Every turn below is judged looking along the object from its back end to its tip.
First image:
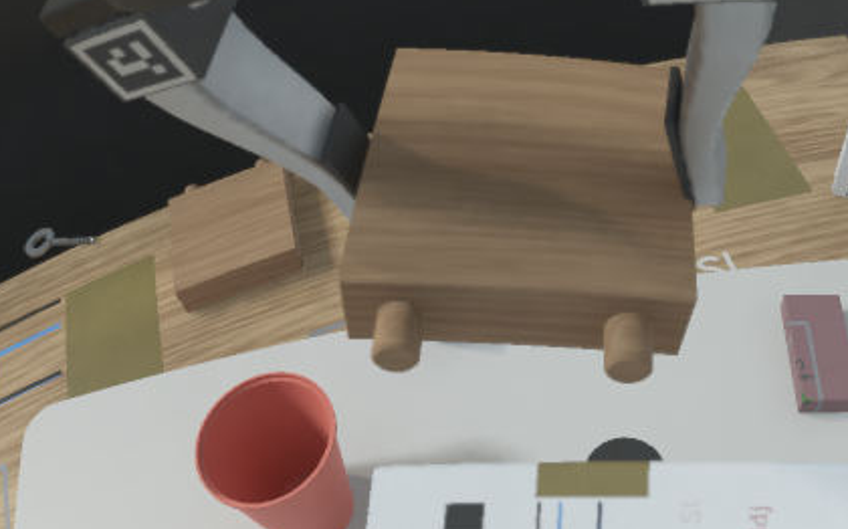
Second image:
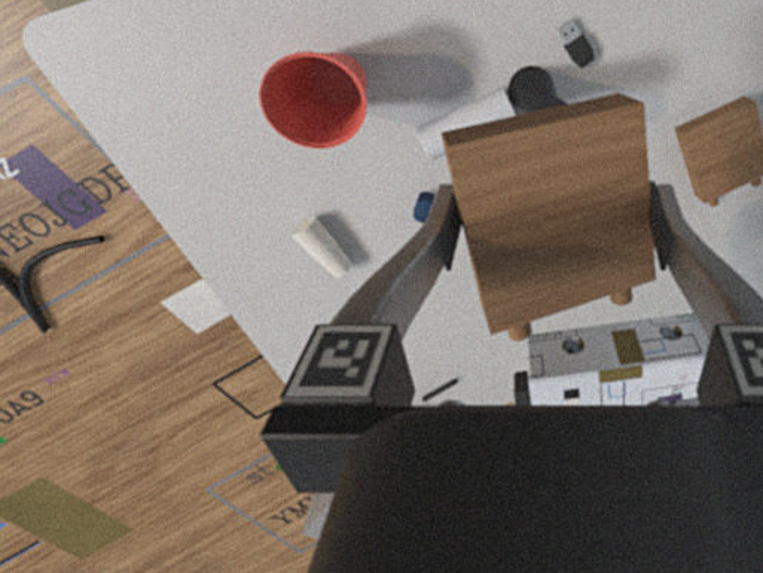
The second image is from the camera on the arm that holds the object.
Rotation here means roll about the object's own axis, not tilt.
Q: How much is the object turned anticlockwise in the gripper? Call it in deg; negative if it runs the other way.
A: 19
